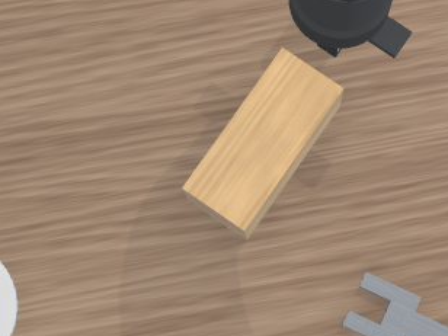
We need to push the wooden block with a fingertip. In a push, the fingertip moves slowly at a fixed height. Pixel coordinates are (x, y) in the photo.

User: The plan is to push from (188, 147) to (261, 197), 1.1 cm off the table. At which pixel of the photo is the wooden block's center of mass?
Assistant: (264, 145)

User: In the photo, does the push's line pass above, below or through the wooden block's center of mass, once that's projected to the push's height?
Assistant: Below it

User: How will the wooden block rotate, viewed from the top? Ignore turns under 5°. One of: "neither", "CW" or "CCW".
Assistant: CCW
